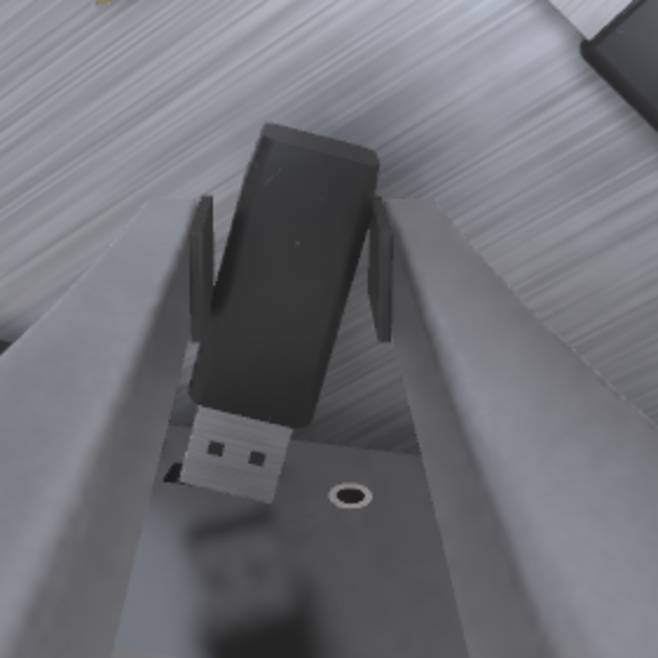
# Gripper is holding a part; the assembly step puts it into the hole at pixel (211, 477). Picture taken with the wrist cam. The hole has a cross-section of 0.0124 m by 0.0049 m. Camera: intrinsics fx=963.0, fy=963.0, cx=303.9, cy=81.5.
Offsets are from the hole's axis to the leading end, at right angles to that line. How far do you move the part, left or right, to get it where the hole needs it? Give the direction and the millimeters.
1.9 mm left
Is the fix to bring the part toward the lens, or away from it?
Away from the lens, 6.4 mm.
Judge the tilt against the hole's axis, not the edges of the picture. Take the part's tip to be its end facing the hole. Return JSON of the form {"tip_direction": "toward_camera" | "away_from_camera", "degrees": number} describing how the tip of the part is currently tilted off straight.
{"tip_direction": "away_from_camera", "degrees": 2}
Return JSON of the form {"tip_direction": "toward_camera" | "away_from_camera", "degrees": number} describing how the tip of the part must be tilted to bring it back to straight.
{"tip_direction": "toward_camera", "degrees": 2}
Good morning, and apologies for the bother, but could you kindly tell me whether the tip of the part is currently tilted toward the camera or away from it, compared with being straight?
Away
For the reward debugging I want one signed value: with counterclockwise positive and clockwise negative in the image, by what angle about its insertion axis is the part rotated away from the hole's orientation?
14°
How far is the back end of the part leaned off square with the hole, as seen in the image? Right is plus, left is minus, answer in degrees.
15°
